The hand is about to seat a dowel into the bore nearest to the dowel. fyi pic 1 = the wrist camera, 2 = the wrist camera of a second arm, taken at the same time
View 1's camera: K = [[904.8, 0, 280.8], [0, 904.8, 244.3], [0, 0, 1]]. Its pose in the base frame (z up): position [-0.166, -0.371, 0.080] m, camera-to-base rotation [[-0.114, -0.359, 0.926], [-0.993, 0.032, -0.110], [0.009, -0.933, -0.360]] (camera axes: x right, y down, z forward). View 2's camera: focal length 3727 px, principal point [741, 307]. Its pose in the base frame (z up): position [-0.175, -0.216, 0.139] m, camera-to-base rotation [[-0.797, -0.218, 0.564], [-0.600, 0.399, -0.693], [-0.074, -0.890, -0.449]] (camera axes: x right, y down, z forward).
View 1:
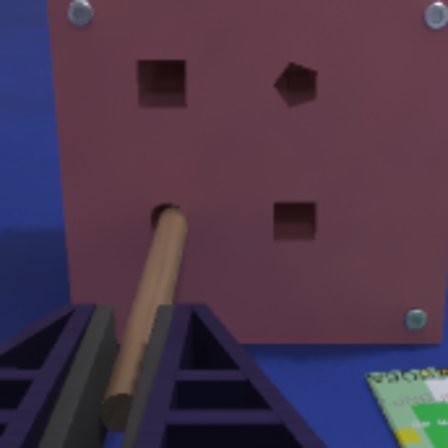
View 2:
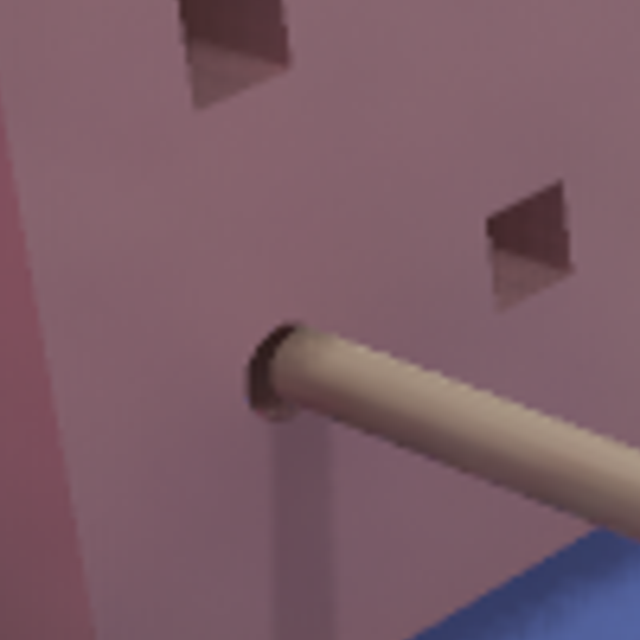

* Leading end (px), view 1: [174, 221]
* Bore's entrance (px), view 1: [167, 221]
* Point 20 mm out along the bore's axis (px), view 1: [154, 263]
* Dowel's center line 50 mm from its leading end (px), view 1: [140, 349]
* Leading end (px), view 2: [301, 365]
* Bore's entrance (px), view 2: [285, 372]
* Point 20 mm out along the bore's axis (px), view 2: [492, 456]
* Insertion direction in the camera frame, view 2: [-0.74, -0.26, 0.63]
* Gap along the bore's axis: 0.2 mm
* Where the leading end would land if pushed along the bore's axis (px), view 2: [299, 364]
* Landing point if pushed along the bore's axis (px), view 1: [174, 221]
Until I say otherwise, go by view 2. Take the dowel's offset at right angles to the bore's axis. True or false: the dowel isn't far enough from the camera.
False
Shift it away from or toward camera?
Toward
